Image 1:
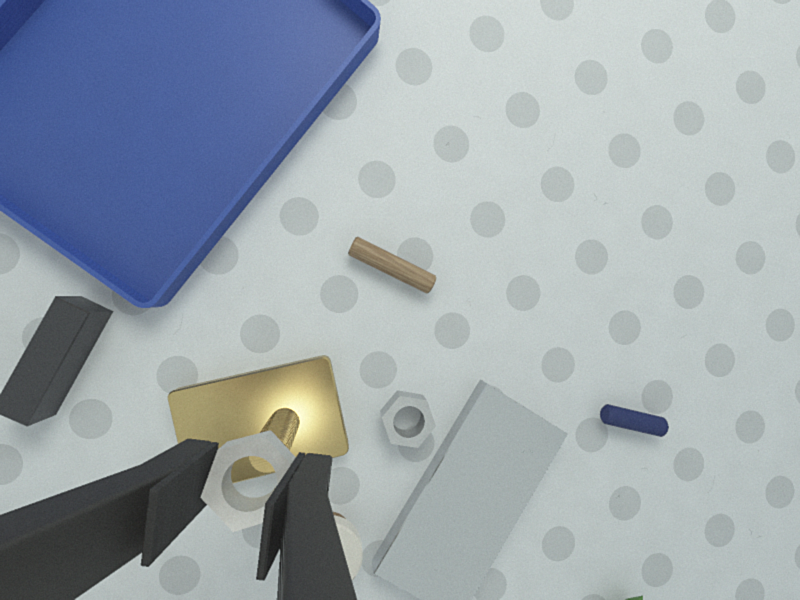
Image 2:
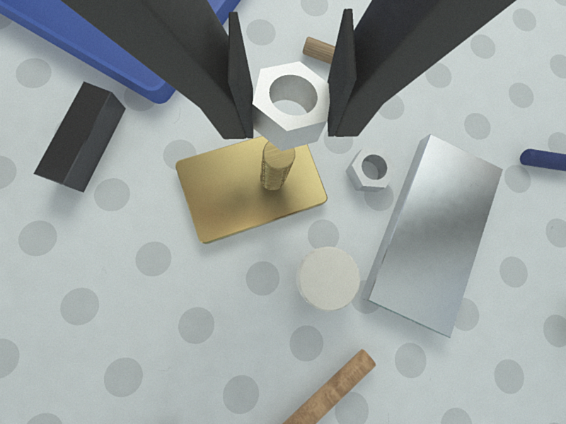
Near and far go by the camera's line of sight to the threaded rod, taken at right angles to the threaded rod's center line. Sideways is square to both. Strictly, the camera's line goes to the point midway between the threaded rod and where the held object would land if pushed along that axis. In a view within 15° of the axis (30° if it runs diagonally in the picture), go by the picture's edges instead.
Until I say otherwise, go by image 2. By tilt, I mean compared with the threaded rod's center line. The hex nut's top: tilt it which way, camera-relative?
Toward the camera.
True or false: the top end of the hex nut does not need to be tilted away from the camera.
True
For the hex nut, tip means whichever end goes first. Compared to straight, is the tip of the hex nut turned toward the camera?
Yes
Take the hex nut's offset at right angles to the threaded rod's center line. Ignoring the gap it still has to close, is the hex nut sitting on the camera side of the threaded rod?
No
